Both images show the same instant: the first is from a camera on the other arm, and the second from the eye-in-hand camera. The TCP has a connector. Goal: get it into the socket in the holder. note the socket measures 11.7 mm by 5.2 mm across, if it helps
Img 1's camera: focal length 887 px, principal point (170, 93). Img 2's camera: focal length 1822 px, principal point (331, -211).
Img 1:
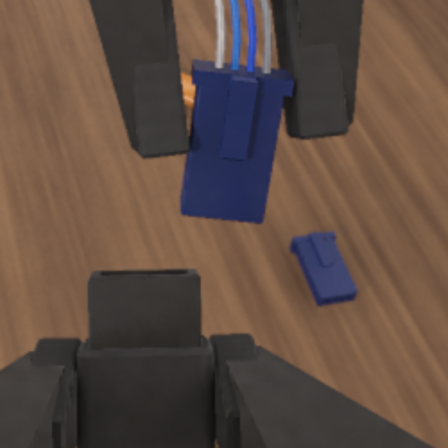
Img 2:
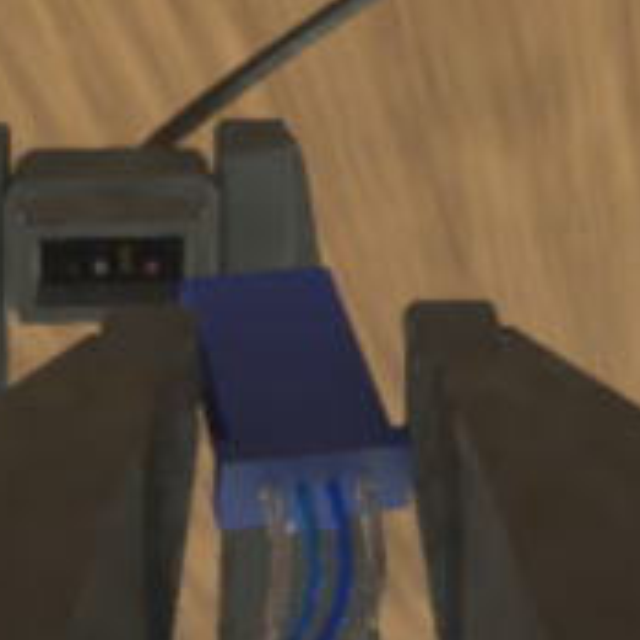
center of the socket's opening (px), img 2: (112, 271)
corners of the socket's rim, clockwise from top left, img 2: (35, 238), (189, 235), (189, 304), (34, 308)
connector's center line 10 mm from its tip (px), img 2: (283, 384)
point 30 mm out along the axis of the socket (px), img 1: (141, 47)
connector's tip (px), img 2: (254, 295)
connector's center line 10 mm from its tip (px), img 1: (231, 143)
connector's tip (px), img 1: (220, 213)
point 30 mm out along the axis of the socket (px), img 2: (113, 381)
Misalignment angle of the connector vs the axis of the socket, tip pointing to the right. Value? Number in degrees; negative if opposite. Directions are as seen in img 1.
-8
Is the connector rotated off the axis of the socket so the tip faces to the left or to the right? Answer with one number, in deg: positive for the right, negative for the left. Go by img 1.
-8
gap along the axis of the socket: 7.6 mm
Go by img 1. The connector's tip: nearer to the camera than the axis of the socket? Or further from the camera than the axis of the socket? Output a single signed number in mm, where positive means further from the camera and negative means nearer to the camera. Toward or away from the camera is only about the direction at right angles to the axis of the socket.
0.1
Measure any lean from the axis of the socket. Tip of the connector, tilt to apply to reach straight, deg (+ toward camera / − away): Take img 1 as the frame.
23°
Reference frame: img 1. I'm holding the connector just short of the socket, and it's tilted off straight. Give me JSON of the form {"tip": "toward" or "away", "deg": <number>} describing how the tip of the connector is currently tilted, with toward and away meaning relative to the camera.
{"tip": "away", "deg": 23}
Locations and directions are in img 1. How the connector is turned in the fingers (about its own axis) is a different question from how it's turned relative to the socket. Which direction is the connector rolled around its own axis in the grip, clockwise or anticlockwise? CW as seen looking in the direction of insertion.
clockwise
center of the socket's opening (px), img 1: (144, 272)
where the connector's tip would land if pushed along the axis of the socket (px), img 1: (222, 271)
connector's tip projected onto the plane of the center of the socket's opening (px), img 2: (246, 272)
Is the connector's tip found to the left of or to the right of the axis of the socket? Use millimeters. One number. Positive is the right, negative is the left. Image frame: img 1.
10.3
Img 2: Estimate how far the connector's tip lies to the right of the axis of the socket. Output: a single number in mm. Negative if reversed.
10.3
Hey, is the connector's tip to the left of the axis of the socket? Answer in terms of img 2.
no
